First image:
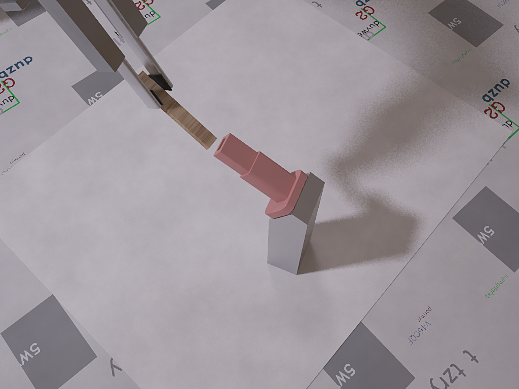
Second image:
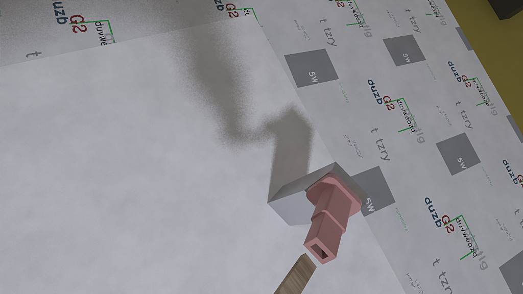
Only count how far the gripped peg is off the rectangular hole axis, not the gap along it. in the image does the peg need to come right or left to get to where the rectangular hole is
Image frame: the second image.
right

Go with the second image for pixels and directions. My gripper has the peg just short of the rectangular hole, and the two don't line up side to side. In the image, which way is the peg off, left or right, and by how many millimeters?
Left, 4.4 mm

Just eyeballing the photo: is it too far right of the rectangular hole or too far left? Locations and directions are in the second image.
It's too far left.

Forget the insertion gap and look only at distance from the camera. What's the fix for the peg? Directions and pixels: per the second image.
Move it toward the camera.

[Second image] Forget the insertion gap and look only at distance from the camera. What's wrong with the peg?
Too far from the camera.

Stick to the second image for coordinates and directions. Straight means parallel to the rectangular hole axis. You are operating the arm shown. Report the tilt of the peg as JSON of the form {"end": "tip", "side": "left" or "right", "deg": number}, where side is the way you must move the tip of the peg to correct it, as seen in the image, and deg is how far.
{"end": "tip", "side": "left", "deg": 9}
